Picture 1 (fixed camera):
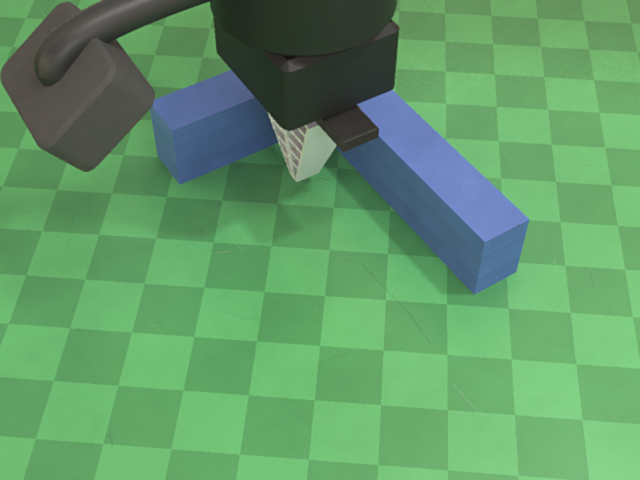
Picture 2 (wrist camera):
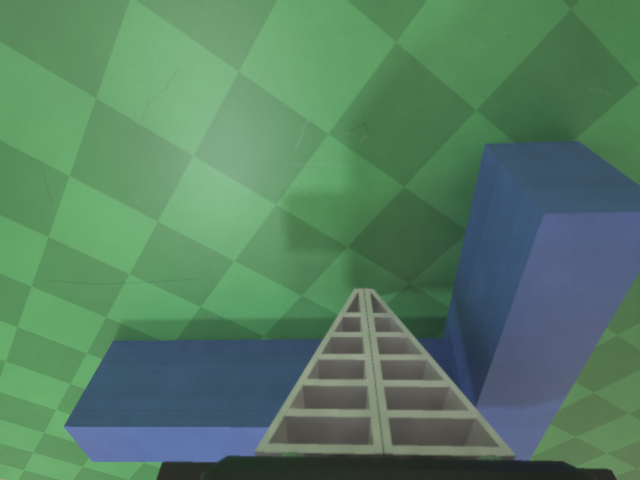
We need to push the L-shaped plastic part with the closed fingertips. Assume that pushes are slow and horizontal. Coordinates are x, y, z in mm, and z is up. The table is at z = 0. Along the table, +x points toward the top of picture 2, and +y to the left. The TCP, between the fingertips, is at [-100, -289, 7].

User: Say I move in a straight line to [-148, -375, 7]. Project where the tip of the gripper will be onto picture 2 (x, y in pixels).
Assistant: [568, 392]

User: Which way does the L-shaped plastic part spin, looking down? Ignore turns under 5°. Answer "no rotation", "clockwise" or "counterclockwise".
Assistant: clockwise
